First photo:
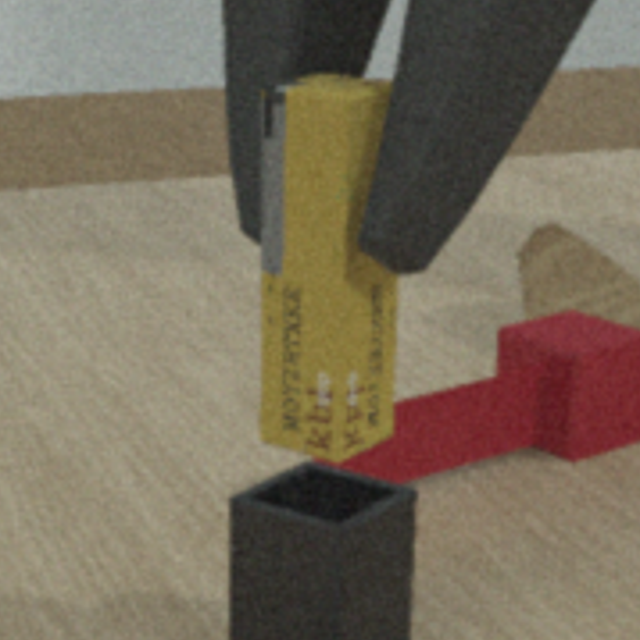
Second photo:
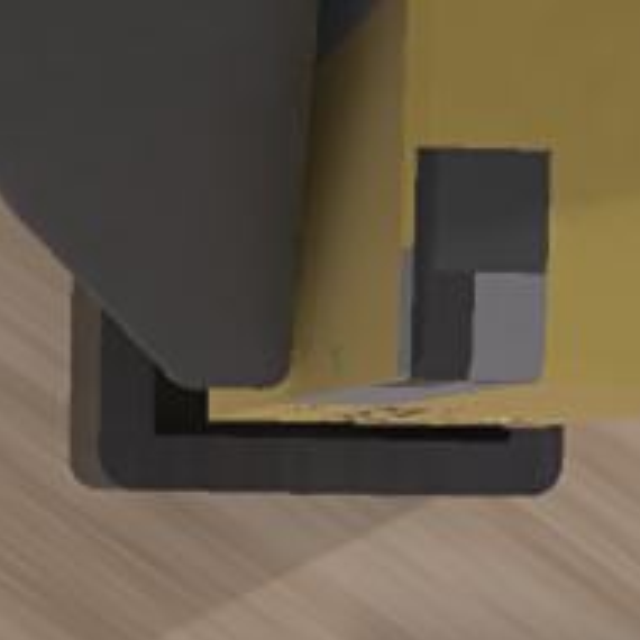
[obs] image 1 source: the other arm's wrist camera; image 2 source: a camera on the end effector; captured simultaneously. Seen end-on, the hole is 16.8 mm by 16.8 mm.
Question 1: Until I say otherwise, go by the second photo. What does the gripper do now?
It's lined up and straight, so slide it straight in.
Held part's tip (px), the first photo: (326, 441)
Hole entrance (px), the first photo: (324, 494)
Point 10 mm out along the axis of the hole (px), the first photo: (325, 434)
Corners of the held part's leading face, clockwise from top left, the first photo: (265, 443), (315, 420), (386, 438), (337, 463)
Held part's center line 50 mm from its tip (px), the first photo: (334, 111)
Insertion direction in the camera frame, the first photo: [0.00, 0.93, 0.38]
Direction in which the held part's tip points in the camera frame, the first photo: [0.00, 0.93, 0.38]
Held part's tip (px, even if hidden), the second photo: (376, 254)
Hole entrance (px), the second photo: (337, 256)
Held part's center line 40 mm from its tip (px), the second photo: (569, 162)
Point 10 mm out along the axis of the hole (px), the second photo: (368, 239)
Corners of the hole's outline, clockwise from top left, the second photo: (159, 66), (521, 77), (510, 443), (152, 435)
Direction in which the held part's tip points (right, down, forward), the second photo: [-0.09, -0.10, 0.99]
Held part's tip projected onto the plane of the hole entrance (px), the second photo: (347, 269)
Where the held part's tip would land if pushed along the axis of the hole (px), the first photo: (324, 496)
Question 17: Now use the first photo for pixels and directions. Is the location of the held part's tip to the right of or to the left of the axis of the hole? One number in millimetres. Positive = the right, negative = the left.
0.1
